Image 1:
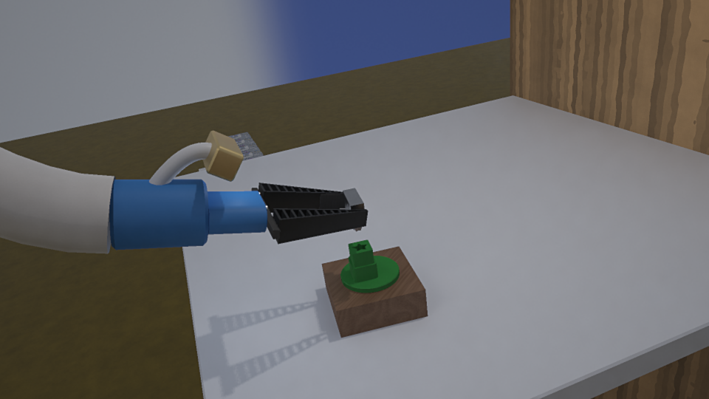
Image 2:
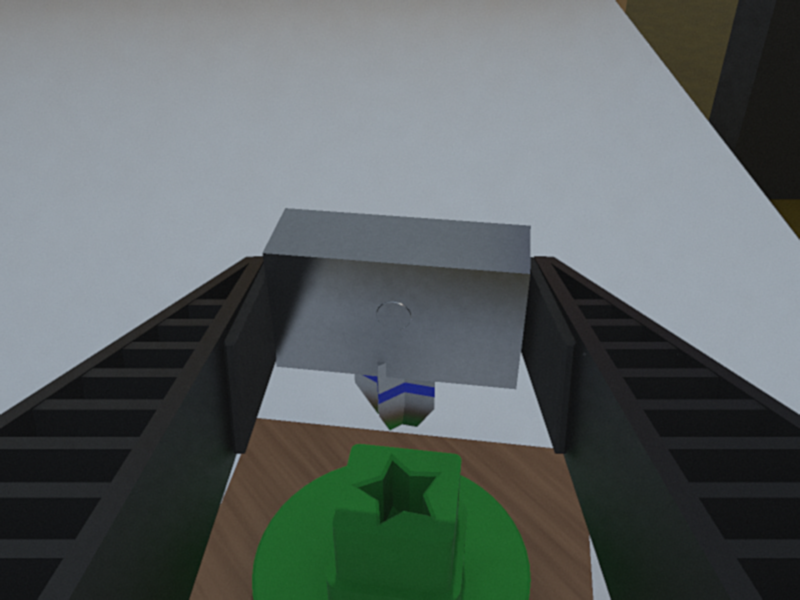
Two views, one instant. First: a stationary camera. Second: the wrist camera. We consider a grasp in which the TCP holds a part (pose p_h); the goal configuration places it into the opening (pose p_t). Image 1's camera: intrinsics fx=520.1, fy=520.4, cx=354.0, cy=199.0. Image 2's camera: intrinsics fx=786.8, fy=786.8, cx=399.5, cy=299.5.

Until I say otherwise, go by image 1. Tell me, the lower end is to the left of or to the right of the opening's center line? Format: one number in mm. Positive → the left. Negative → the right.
+0.1

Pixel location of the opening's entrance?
(360, 246)

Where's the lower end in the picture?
(357, 229)

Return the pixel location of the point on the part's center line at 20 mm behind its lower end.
(355, 211)

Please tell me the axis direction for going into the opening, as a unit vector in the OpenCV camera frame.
[0.13, 0.90, 0.42]

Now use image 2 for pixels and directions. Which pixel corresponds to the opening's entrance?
(399, 490)

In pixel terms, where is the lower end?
(400, 415)

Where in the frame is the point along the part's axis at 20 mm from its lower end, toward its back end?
(400, 327)

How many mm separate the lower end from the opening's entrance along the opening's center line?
20.0 mm

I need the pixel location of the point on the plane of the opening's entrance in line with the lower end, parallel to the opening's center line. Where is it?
(400, 490)

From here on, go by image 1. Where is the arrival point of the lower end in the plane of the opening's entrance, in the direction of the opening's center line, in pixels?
(360, 246)
